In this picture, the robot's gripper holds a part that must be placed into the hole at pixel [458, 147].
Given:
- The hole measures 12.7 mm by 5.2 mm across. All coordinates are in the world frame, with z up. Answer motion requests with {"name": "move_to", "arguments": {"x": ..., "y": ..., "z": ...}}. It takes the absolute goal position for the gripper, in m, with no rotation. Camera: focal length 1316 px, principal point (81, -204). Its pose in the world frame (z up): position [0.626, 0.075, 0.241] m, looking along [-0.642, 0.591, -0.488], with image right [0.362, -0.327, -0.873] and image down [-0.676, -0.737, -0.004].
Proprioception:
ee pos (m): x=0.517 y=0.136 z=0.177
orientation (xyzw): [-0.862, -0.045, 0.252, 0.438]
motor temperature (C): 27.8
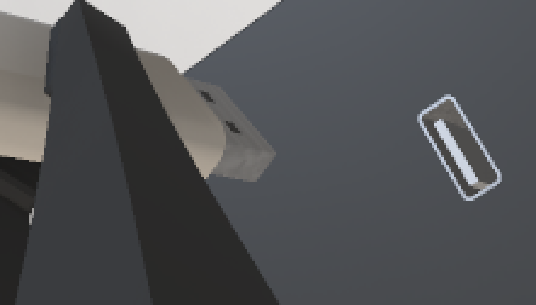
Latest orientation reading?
[-0.862, -0.045, 0.252, 0.438]

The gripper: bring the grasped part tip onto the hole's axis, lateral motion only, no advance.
{"name": "move_to", "arguments": {"x": 0.528, "y": 0.133, "z": 0.171}}

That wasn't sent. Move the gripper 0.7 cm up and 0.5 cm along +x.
{"name": "move_to", "arguments": {"x": 0.522, "y": 0.136, "z": 0.184}}
